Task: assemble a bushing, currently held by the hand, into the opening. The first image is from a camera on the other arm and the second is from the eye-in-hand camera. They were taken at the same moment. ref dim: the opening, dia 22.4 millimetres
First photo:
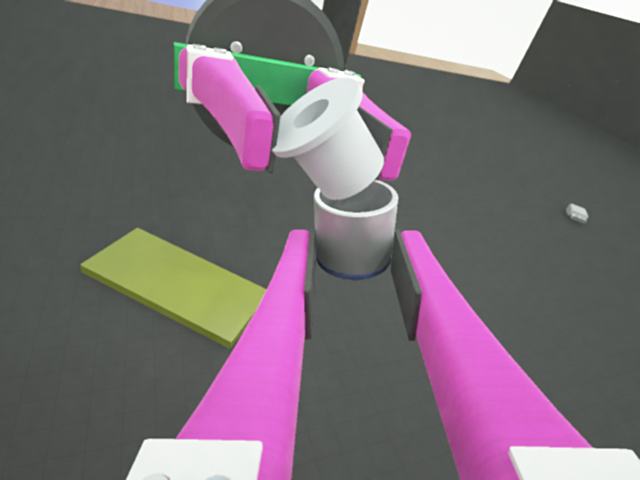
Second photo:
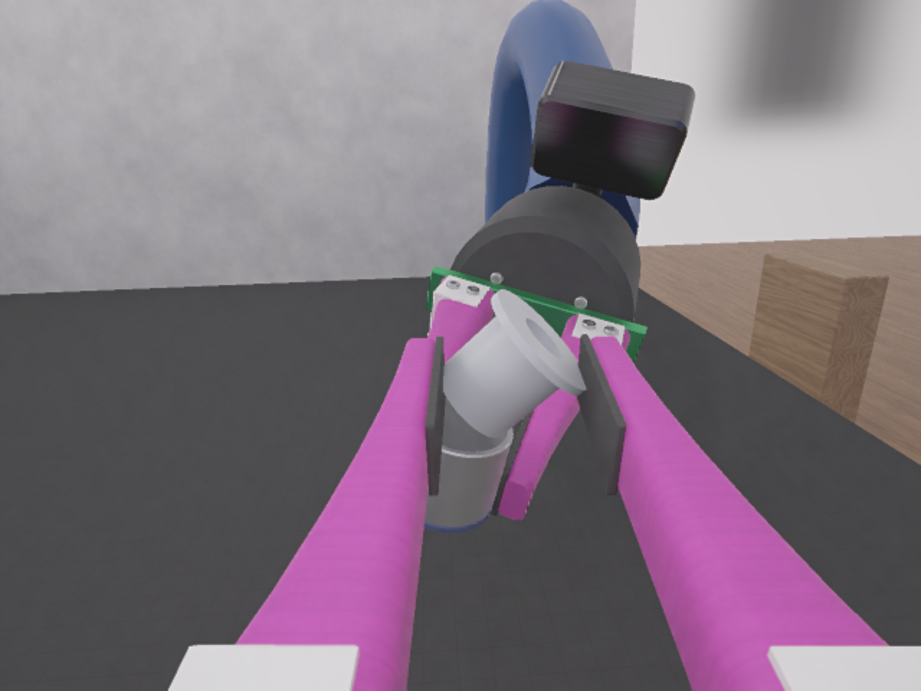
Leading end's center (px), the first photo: (351, 173)
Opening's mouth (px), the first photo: (355, 194)
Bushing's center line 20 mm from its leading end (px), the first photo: (314, 119)
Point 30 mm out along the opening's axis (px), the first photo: (359, 91)
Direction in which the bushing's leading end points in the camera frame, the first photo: [0.53, 0.60, 0.60]
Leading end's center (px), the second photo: (472, 400)
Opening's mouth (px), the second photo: (461, 420)
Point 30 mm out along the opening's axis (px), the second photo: (489, 305)
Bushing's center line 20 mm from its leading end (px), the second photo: (536, 344)
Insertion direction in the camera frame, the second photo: [-0.20, 0.87, 0.45]
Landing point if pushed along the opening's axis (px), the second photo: (466, 424)
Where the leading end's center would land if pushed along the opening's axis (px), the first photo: (350, 193)
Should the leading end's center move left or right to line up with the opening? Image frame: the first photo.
Right
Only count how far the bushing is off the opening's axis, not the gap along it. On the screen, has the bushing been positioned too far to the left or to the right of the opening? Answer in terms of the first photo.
It has been positioned too far to the left.
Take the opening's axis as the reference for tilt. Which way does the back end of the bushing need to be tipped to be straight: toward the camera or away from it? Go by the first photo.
The back end needs to be tipped away from the camera.
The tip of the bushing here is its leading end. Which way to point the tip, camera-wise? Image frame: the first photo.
Toward the camera.
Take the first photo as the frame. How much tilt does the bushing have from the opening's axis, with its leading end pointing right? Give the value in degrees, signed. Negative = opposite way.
30
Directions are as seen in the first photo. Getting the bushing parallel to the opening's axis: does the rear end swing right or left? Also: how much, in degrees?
Right, 30 degrees
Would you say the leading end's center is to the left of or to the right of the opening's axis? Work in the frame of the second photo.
Right
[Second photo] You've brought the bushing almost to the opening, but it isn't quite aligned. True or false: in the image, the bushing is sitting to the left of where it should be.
False
